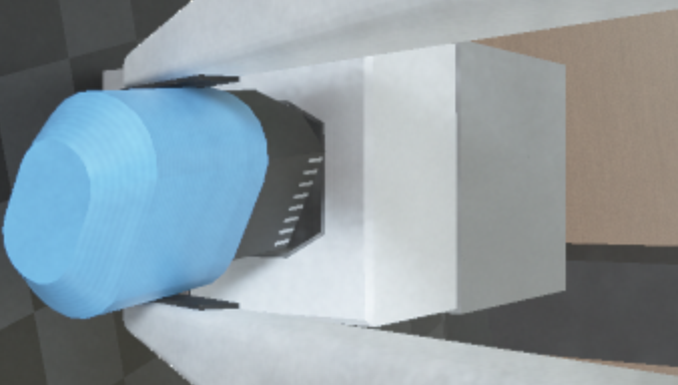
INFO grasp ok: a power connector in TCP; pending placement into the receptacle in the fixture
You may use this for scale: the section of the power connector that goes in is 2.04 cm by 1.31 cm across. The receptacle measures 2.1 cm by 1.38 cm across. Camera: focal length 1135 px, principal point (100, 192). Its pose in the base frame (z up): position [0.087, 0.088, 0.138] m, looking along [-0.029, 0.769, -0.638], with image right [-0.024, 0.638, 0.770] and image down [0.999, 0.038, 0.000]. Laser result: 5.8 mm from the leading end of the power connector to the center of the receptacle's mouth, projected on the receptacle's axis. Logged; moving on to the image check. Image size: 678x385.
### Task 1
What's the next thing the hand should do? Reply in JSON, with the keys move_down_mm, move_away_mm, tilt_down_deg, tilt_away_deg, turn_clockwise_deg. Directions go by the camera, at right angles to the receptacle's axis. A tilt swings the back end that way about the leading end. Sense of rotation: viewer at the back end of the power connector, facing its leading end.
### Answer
{"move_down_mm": 0.2, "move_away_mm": 2.0, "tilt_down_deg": -5, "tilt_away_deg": 0, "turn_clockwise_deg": -27}
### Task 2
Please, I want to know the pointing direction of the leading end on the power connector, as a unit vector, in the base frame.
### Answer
[-0.13, 0.99, 0.01]
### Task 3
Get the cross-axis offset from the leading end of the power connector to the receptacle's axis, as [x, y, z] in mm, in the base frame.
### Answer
[0.2, 0.0, -2.0]
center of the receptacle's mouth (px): (277, 179)
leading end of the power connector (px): (267, 177)
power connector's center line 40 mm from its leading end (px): (73, 208)
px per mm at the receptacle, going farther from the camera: 6.2
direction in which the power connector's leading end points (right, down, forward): [0.64, -0.09, 0.76]
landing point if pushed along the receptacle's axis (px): (289, 177)
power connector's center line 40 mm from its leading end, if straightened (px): (74, 176)
